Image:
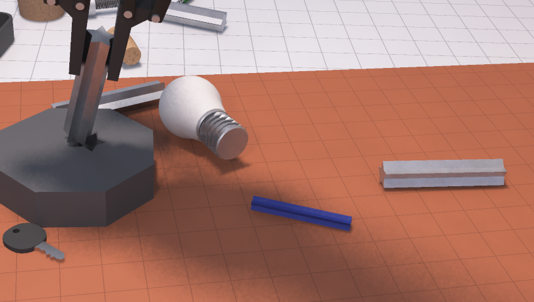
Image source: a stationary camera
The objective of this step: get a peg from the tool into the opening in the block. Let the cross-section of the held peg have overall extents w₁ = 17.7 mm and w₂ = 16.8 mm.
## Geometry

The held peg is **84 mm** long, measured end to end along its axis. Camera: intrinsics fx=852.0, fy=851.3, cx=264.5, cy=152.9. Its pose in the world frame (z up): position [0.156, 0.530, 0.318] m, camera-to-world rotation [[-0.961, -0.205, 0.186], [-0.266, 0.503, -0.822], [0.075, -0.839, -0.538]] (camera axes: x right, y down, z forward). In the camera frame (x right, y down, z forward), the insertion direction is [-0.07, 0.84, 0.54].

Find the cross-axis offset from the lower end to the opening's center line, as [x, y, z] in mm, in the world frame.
[-7.1, -1.6, 0.0]
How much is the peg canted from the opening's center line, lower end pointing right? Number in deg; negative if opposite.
-11
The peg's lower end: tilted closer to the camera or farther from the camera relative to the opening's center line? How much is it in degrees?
farther, 16°
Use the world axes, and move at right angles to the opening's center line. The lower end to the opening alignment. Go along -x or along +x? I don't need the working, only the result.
-x
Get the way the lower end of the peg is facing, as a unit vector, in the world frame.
[0.30, -0.15, -0.94]
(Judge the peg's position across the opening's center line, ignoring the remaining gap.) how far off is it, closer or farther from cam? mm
farther, 2 mm
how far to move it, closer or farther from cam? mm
closer, 2 mm
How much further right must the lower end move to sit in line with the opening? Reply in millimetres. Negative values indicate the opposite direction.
7
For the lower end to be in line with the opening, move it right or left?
right
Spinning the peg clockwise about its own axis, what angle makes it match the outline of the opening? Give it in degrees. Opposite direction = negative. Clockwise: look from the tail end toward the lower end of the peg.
21
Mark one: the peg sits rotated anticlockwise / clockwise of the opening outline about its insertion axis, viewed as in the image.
anticlockwise
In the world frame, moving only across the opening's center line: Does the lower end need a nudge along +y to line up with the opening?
no
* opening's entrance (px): x=88, y=140
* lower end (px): x=76, y=135
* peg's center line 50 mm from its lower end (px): x=90, y=78
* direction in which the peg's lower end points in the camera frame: [-0.32, 0.66, 0.68]
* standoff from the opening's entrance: 3 mm
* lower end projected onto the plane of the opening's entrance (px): x=76, y=139
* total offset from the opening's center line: 7 mm
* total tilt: 19°
